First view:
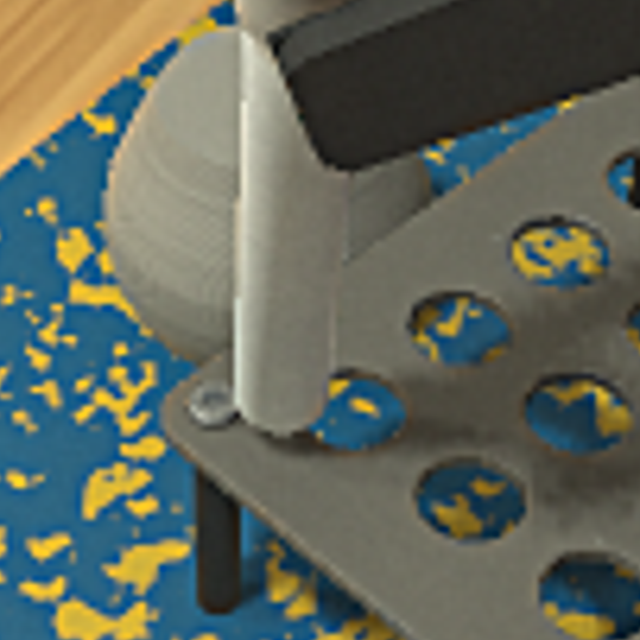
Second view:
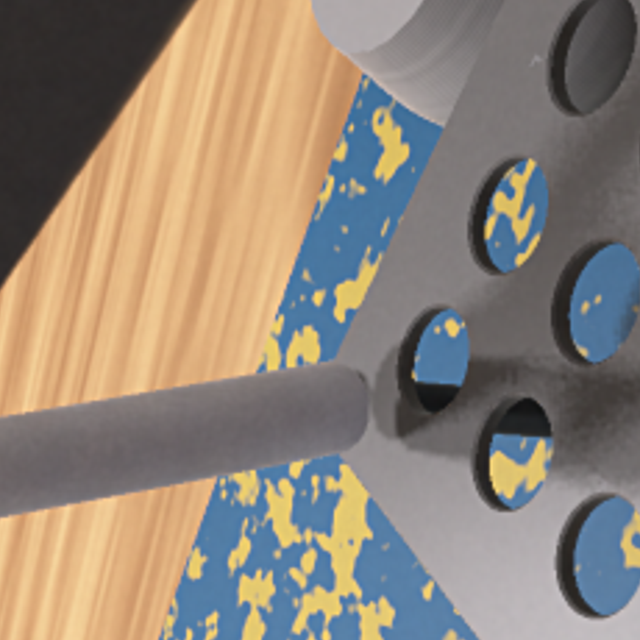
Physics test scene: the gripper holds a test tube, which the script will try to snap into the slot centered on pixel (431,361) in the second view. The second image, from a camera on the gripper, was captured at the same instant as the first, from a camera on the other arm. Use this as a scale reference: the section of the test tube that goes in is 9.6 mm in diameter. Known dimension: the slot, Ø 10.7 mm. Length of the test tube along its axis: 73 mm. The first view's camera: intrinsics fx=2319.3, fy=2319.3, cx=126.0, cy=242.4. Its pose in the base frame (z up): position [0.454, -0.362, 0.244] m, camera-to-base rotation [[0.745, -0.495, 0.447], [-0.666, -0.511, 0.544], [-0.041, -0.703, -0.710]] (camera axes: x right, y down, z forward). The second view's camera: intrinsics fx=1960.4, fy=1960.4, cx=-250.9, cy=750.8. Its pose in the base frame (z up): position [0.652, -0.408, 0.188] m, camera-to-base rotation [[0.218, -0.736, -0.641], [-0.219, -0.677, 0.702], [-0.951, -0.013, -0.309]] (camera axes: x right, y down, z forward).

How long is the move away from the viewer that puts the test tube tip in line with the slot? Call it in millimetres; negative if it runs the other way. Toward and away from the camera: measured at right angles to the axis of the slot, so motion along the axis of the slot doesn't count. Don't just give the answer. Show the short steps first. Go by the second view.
The second view: leading end at [341, 406], slot at [431, 361]
The first view: leading end at [280, 394], slot at [353, 406]
Let g be the gap along the axis, d the offset away from the second view's camera, and s the offset downward in the second view
s ≈ 5.2 mm
In the second view it looks 8.1 mm out along the axis: 0.81 g + 0.59 d - 0.01 s = 8.1
In the first view it looks -7.2 mm across the axis (right is positive): -0.98 d - 0.22 s = -7.2
Solving: g = 5.6 mm, d = 6.2 mm
Answer: -6.2
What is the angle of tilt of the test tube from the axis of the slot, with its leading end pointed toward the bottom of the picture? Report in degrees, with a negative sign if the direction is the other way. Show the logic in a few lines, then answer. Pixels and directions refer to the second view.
Leading end at [341, 406]
30 mm back along its center line: [92, 451]
If it were straight, that would be at [80, 385]
The difference has a component of 63.6 px toward the bottom of the picture
At about 10.34 px/mm, that's 63.6 / 10.34 = 6.2 mm
Its tail end leans asin(6.2 / 30) = 12° that way, so its leading end points toward the top of the picture
Answer: -12
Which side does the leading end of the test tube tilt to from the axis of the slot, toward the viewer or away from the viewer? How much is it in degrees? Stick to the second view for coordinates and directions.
5 deg away
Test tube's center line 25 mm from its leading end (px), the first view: [289, 264]
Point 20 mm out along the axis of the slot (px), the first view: [359, 270]
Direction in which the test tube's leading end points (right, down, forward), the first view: [0.02, 0.53, 0.85]
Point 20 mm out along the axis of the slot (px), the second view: [258, 345]
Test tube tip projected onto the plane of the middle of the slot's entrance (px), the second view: [386, 409]
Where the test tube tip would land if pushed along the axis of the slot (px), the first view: [280, 430]
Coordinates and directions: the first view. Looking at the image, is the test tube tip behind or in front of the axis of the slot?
In front
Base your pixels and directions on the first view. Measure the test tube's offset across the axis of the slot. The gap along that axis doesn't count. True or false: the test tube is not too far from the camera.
True
